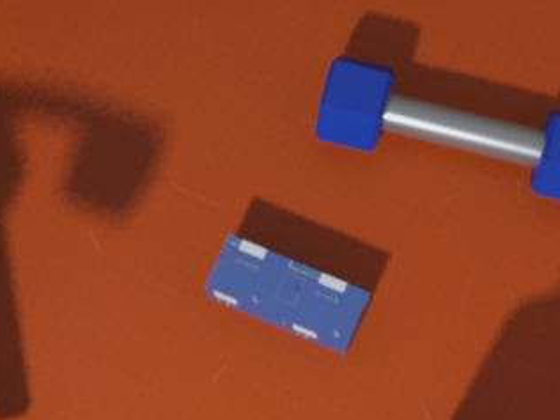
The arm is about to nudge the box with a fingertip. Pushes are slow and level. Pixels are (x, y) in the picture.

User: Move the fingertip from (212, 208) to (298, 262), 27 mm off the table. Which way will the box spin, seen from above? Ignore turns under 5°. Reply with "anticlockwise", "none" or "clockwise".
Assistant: none
